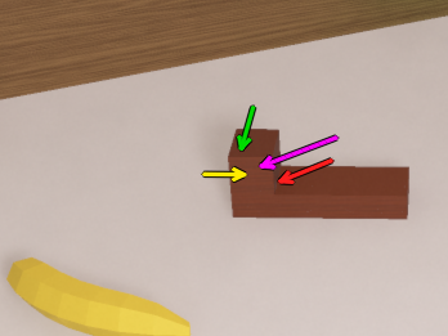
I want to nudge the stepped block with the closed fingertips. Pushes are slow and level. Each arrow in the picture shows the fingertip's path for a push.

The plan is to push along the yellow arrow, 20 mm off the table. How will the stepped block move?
It slides along with almost no turn.

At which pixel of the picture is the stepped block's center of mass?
(303, 183)

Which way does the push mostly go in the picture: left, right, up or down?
right

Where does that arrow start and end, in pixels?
From (204, 174) to (244, 174)
